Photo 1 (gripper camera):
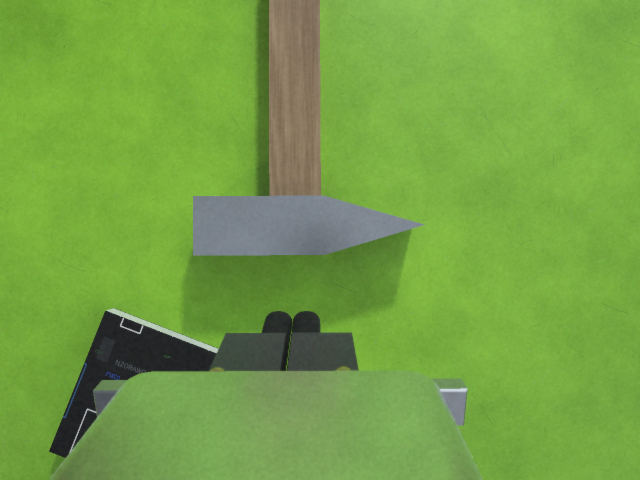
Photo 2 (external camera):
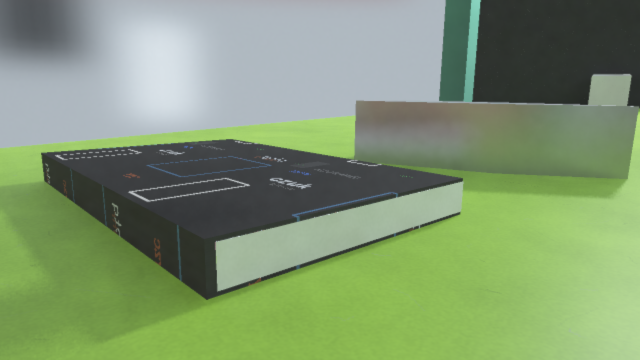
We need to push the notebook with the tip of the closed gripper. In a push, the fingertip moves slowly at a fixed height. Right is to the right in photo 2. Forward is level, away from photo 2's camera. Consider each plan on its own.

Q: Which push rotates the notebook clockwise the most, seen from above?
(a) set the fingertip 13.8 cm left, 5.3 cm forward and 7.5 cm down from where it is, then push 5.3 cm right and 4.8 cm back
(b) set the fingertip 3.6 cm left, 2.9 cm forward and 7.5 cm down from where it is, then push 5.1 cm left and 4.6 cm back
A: (a)

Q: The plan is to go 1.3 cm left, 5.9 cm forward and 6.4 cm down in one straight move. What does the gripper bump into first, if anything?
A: The hammer

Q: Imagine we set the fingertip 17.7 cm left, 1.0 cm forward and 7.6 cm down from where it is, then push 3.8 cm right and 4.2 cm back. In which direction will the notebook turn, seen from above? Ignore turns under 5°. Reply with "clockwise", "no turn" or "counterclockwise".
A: counterclockwise

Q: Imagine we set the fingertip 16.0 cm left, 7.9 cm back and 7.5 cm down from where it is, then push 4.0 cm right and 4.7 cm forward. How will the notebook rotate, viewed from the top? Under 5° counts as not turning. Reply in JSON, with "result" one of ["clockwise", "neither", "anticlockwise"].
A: {"result": "clockwise"}

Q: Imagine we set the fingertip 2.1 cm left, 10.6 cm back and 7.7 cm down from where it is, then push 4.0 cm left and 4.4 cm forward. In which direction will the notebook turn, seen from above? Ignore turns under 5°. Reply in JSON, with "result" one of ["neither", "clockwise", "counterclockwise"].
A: {"result": "neither"}

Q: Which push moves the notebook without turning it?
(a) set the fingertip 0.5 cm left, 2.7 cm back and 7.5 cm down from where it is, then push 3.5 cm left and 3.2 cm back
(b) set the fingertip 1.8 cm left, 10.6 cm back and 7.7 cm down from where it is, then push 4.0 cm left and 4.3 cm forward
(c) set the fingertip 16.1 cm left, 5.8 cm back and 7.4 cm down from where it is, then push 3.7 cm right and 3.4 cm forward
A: (b)

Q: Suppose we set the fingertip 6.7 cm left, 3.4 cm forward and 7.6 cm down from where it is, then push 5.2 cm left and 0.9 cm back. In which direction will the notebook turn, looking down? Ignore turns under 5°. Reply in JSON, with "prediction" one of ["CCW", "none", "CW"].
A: {"prediction": "CCW"}

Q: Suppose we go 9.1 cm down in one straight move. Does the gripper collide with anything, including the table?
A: Yes

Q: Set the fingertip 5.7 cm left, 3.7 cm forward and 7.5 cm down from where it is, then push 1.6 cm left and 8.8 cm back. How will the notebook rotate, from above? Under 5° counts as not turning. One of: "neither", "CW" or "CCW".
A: CW
